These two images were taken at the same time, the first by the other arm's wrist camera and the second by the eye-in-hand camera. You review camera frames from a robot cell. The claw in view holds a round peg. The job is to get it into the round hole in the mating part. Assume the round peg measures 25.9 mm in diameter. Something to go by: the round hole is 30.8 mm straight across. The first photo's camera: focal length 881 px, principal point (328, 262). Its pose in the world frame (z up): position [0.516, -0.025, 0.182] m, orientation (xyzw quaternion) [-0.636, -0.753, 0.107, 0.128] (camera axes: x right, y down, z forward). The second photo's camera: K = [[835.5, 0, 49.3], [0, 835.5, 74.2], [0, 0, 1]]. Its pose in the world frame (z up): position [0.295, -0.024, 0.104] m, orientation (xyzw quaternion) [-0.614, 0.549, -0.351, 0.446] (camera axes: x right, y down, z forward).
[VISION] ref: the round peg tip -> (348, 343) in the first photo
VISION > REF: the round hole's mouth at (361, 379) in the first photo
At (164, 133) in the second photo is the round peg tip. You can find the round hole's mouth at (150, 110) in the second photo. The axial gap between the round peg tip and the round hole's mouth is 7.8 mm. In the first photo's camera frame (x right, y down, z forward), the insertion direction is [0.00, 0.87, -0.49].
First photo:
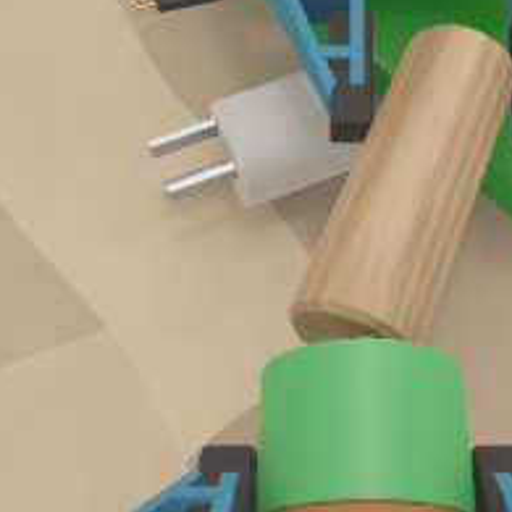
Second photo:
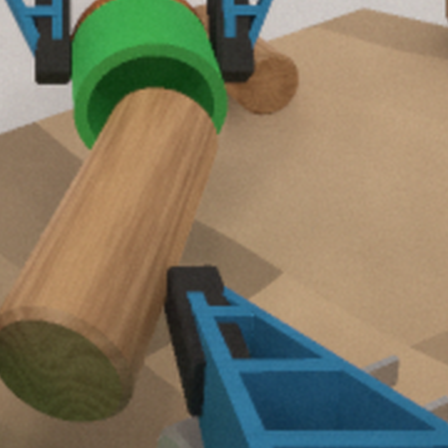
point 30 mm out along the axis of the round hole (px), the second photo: (166, 189)
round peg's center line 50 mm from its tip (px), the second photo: (99, 275)
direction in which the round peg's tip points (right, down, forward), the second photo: [0.35, -0.48, 0.81]
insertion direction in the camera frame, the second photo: [-0.01, -0.52, 0.86]
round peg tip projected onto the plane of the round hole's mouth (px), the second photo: (160, 114)
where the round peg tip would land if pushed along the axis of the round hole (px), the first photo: (348, 382)
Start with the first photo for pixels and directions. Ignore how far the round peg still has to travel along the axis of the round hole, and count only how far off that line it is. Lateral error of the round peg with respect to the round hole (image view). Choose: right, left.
Left
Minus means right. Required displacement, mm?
-2 mm
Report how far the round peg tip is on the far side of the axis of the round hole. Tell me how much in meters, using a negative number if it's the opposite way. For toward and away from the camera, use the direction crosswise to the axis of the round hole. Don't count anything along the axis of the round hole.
+0.001
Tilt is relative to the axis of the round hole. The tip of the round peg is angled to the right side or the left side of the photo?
It is angled to the left side.
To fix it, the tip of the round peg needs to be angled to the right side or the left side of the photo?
It needs to be angled to the right side.
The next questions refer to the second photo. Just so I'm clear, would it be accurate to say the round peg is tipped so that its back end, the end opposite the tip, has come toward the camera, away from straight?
Yes
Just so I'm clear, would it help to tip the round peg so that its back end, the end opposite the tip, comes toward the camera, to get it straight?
No
